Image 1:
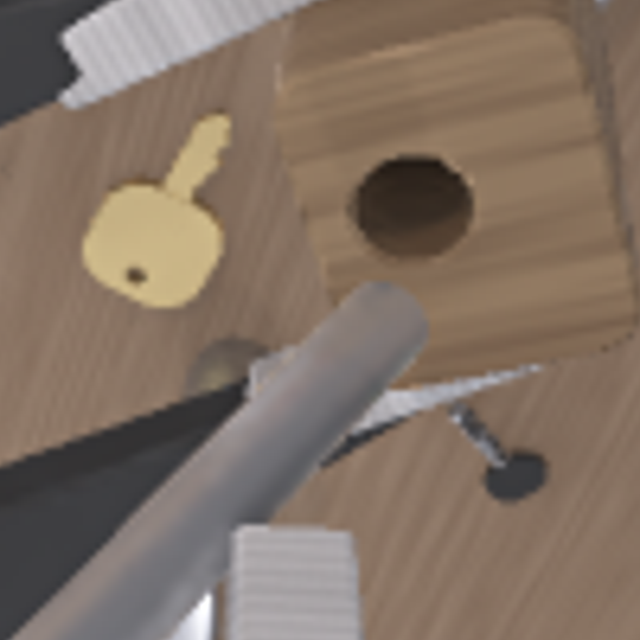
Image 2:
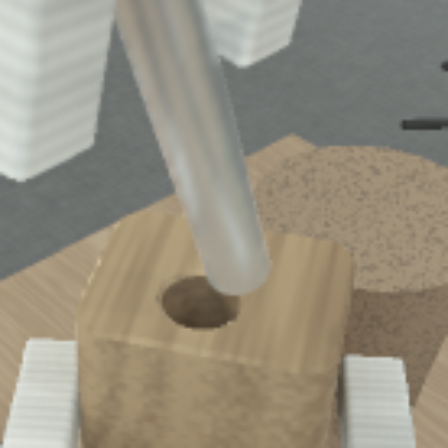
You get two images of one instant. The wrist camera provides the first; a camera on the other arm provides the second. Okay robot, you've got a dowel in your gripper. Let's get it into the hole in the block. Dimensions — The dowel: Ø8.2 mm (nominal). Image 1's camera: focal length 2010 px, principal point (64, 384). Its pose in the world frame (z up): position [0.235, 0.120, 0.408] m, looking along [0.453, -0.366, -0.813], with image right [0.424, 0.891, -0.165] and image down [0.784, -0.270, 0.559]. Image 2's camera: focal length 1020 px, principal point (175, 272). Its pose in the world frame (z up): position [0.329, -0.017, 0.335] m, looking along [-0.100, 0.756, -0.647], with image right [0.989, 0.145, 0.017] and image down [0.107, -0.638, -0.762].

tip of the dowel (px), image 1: (386, 322)
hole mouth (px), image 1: (413, 212)
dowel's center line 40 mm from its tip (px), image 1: (166, 559)
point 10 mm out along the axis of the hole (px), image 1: (411, 268)
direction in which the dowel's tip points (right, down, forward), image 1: [0.53, -0.47, 0.71]
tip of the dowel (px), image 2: (238, 266)
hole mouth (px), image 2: (201, 298)
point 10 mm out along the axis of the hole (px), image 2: (204, 240)
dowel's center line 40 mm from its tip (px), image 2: (169, 43)
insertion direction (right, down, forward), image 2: [-0.02, 0.76, 0.64]
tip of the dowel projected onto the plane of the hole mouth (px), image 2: (233, 323)
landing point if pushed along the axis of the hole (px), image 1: (389, 267)

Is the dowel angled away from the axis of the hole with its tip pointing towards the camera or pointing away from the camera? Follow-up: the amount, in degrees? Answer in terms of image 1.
away, 2°

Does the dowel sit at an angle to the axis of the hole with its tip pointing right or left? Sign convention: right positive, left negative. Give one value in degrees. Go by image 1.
23

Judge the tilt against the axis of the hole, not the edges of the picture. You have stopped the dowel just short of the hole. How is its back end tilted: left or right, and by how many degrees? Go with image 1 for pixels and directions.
Left, 23°

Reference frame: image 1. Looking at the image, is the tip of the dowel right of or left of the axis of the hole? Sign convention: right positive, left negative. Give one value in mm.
-2.0

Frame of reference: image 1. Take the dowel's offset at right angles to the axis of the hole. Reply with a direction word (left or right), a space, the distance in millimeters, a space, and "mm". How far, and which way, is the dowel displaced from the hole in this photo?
left 2.0 mm

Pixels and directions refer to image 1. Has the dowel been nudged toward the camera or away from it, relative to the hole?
Away from it

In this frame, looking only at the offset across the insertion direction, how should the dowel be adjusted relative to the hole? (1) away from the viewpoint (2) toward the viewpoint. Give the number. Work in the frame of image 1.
2

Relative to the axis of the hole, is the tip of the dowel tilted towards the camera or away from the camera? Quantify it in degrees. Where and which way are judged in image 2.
away, 20°

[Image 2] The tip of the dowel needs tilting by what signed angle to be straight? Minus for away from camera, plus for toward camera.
+20°
